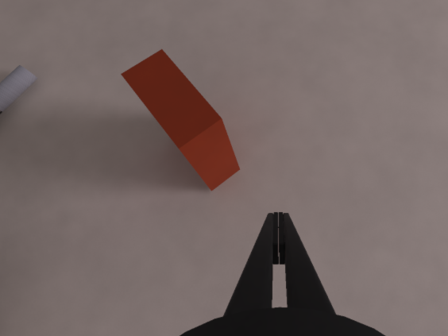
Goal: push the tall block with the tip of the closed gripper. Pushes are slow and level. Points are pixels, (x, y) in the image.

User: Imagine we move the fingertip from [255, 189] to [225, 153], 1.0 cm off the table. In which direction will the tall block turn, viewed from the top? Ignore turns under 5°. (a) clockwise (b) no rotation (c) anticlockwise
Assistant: c
